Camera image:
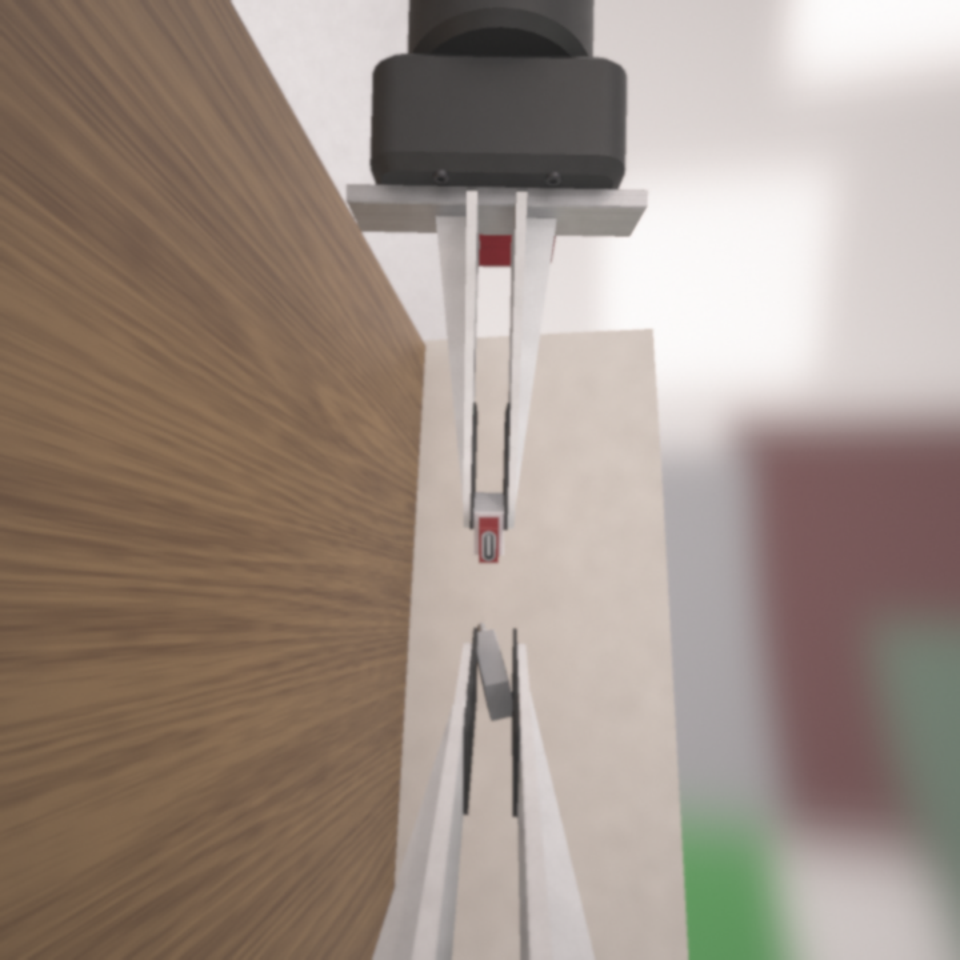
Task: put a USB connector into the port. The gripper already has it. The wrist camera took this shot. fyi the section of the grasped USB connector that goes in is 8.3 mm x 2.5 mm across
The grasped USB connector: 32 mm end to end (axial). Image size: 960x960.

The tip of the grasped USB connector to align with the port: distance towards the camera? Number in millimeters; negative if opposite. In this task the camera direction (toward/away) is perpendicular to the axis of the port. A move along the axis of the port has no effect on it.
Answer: +29.5
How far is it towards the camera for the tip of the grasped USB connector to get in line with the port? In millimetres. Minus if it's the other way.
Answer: +29.5
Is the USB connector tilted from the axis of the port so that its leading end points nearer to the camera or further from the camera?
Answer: Further
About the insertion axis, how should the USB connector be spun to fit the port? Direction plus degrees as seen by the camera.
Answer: CW 9°
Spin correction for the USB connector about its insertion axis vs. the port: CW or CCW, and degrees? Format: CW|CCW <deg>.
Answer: CW 9
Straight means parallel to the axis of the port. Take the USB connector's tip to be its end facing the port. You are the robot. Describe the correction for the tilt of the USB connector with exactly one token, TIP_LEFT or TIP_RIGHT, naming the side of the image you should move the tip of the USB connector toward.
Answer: TIP_RIGHT
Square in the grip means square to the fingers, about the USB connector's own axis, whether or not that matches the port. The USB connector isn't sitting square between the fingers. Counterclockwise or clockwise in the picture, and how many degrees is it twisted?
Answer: Counterclockwise, 9°
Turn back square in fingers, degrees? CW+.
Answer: +9°
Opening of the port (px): (488, 546)
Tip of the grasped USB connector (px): (482, 634)
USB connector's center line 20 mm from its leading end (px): (492, 672)
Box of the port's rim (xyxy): [484, 533, 493, 559]
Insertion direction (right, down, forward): [0.01, -0.35, 0.94]
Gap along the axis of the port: 2.2 mm
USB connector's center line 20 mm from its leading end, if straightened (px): (481, 679)
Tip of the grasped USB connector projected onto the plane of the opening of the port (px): (482, 629)
